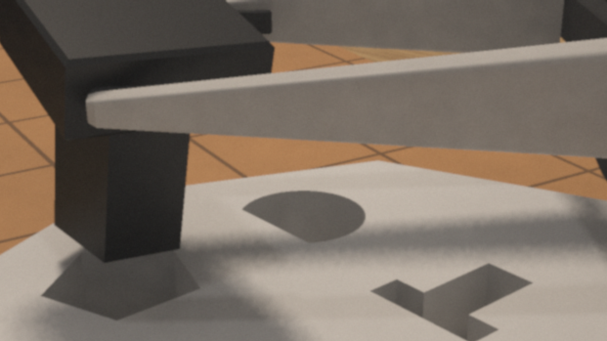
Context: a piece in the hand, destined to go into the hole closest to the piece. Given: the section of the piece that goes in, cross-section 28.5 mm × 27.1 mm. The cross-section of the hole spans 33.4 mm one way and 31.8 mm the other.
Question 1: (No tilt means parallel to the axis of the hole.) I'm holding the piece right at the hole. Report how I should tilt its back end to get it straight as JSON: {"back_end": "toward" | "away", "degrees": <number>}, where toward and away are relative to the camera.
{"back_end": "away", "degrees": 10.0}
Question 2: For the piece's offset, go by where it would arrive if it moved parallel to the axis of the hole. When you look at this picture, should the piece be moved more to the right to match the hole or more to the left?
left
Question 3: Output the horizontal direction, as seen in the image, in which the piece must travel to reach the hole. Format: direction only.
left
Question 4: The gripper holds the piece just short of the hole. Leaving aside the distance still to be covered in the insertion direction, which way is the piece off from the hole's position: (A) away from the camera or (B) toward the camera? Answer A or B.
A
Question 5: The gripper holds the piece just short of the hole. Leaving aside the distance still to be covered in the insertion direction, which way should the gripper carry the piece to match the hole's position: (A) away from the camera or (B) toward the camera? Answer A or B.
B
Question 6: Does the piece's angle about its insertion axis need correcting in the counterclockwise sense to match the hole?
Yes.
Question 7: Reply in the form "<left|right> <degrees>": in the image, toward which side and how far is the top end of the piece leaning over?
right 6.8
